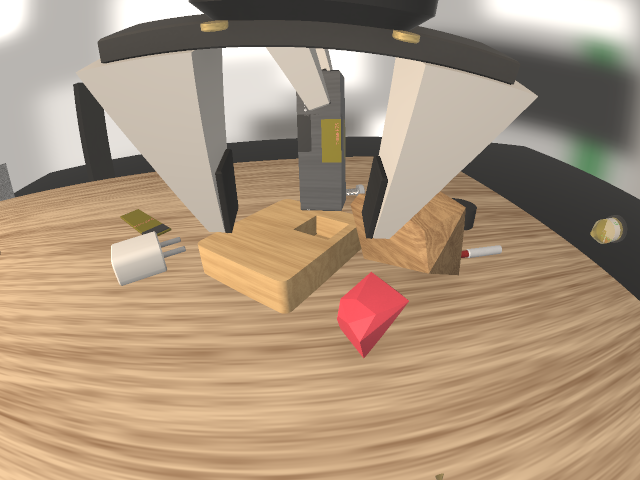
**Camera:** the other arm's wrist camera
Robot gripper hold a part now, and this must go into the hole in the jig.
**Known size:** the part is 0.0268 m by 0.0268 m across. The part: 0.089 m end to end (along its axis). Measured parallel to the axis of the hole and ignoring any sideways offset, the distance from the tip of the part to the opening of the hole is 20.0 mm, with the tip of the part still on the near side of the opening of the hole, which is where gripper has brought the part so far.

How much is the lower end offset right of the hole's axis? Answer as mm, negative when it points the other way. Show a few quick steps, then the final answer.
Lower end at [324, 205], hole at [321, 226]
Gap along the axis ≈ 20.0 mm
Pushed straight in, it lands at [324, 231]
Its miss has a component of 2.8 px right
Scale that way ≈ 1.38 px/mm
Offset = 2.8 / 1.38 = 2.0 mm
So: 2.0
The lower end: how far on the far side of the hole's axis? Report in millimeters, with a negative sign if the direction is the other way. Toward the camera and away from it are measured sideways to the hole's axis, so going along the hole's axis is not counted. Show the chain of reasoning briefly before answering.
Lower end at [324, 205], hole at [321, 226]
Gap along the axis ≈ 20.0 mm
Pushed straight in, it lands at [324, 231]
Its miss has a component of 5.1 px closer to the camera
Scale that way ≈ 0.61 px/mm
Offset = 5.1 / 0.61 = 8.4 mm
So: -8.4
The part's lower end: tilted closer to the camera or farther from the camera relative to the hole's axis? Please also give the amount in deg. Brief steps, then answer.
If it were straight, the part would be seen about 68° from end-on
It's seen about 75° from end-on
Its top leans 75 - 68 = 7° farther from the camera, so its lower end points closer to the camera
So: closer, 7°
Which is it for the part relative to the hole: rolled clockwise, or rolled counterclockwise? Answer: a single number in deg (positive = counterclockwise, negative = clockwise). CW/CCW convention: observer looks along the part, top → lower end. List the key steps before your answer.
Across its lower end, its midline runs from [306, 205] to [342, 206]
Matched to the hole, that would run from [309, 203] to [340, 208]
So it's rolled about 24° counterclockwise
So: 24
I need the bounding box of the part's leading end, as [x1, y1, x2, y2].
[302, 200, 344, 211]
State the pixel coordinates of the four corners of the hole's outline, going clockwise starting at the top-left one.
[293, 229], [316, 215], [349, 224], [327, 240]
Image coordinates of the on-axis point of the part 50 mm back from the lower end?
[322, 131]
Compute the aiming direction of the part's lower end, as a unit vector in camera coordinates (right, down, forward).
[0.02, 0.93, 0.37]
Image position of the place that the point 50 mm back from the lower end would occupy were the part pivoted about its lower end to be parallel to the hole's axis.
[323, 132]
